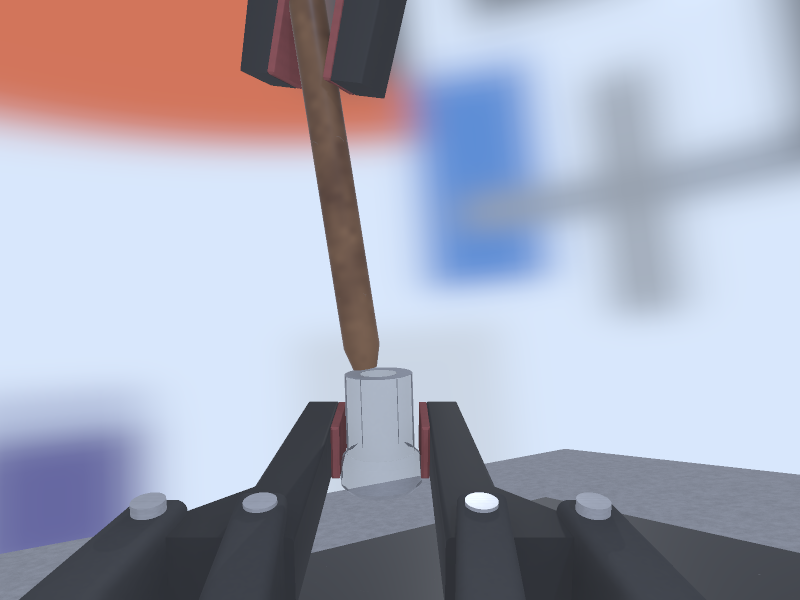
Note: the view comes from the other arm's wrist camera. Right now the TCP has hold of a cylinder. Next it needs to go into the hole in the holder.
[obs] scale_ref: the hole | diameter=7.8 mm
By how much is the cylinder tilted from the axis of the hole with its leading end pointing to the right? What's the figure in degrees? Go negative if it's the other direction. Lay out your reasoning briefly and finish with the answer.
Leading end at (365, 368)
50 mm back along its center line: (326, 122)
If it were straight, that would be at (356, 117)
The difference has a component of 31.2 px to the left
At about 5.04 px/mm, that's 31.2 / 5.04 = 6.2 mm
Its back end leans asin(6.2 / 50) = 7° that way, so its leading end points to the right
Answer: 7
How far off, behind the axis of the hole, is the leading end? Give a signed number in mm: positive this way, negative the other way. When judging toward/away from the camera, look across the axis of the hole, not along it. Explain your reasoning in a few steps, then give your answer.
Leading end at (365, 368), hole at (378, 373)
Gap along the axis ≈ 1.8 mm
Pushed straight in, it lands at (365, 376)
Its miss has a component of 2.7 px toward the viewer
Scale that way ≈ 0.91 px/mm
Offset = 2.7 / 0.91 = 3.0 mm
Answer: -3.0
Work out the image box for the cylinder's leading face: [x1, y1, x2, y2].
[353, 365, 376, 370]
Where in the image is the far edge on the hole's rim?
(378, 370)
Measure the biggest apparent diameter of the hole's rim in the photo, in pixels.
37
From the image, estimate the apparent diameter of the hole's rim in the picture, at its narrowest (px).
7
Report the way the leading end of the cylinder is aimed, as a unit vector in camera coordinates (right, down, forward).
[0.16, 0.99, 0.03]
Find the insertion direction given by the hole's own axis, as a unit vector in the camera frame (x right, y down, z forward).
[0.03, 1.00, 0.06]
